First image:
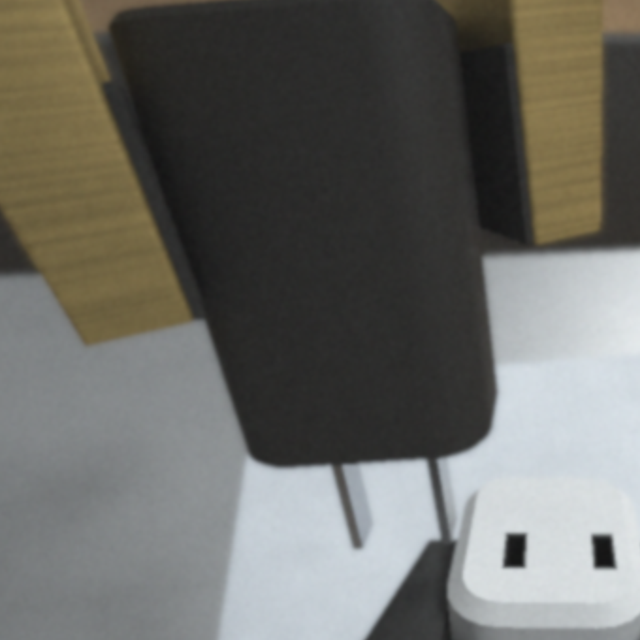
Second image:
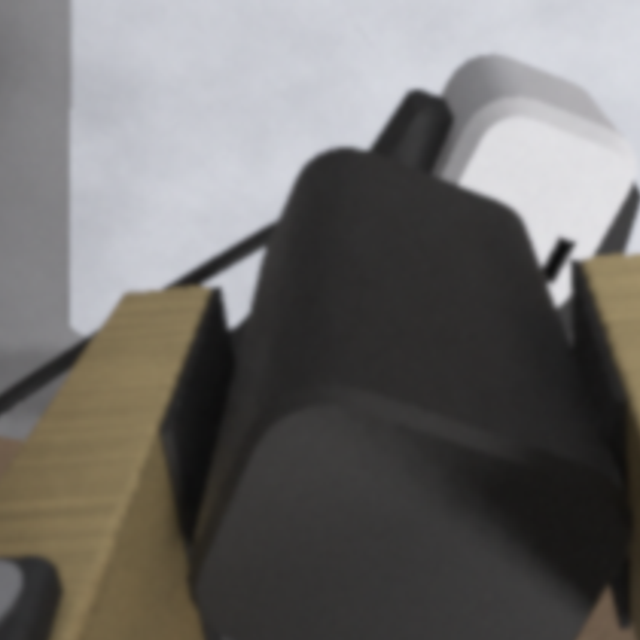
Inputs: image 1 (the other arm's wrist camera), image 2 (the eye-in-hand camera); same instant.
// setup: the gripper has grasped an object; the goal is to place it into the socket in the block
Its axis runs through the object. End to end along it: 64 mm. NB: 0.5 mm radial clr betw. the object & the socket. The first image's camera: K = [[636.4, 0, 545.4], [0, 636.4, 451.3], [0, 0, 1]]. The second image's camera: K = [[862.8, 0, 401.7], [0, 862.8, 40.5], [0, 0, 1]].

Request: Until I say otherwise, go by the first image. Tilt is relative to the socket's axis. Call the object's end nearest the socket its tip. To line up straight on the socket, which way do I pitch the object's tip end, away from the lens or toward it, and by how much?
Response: Away from the lens, 2°
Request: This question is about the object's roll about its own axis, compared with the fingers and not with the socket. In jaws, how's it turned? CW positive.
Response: +28°
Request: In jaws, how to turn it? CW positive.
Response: -28°
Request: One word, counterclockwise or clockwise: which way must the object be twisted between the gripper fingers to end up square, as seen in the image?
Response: counterclockwise
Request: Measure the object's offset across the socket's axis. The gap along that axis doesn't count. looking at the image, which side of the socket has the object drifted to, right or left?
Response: left
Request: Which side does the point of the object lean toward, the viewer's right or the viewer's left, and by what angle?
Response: The viewer's right, 4°
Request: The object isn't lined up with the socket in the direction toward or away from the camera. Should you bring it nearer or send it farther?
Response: Nearer
